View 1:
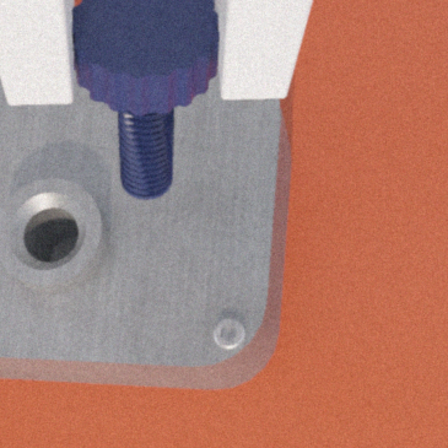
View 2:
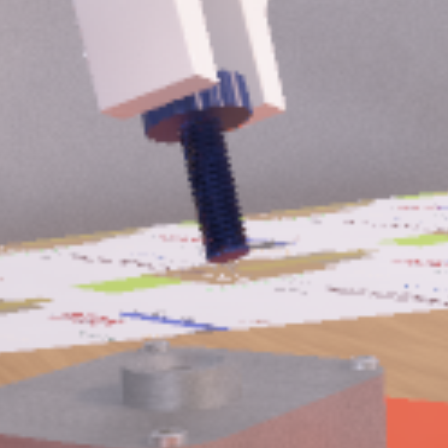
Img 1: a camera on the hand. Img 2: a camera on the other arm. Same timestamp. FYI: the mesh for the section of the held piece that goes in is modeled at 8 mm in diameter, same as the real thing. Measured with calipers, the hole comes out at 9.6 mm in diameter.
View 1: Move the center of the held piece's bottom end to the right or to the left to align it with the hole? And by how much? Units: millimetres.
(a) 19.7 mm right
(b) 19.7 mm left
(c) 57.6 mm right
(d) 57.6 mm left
b
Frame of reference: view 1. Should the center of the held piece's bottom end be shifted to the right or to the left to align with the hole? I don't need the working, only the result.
Left
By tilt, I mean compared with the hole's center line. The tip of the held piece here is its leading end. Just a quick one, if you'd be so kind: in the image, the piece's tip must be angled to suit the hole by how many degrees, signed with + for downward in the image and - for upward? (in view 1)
-18°
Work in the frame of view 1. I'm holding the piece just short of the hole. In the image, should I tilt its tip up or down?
Up
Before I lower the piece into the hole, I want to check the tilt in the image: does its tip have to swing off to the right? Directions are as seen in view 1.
Yes
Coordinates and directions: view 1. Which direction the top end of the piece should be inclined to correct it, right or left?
It should be inclined to the left.
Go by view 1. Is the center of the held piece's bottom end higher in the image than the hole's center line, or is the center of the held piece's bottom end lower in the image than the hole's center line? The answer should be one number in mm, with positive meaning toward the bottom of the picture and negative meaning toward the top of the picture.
-1.8
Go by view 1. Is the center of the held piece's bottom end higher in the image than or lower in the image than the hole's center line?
Higher
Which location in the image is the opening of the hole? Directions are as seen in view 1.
(47,231)
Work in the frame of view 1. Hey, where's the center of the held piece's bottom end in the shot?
(146,180)
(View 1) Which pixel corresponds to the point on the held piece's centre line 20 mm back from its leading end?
(145,83)
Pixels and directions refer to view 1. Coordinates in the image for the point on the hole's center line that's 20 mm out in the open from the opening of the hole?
(6,187)
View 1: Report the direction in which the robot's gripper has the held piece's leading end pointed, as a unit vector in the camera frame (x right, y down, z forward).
[0.02, 0.50, 0.87]
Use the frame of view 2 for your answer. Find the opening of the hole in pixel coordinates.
(181,361)
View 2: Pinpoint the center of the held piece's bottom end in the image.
(228,257)
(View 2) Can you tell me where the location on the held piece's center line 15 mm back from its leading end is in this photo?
(210,173)
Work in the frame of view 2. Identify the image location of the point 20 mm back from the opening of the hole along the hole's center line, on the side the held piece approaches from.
(177,232)
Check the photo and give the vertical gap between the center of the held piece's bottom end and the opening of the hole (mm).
13.5
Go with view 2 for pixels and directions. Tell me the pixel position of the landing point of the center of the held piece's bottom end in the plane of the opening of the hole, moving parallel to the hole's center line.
(231,338)
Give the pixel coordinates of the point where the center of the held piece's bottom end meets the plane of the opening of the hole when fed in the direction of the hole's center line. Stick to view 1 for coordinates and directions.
(164,211)
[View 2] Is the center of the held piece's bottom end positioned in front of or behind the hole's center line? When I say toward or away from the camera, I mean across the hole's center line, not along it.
Behind
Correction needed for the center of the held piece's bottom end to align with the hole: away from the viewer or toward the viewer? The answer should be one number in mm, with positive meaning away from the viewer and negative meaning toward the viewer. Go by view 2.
-18.1
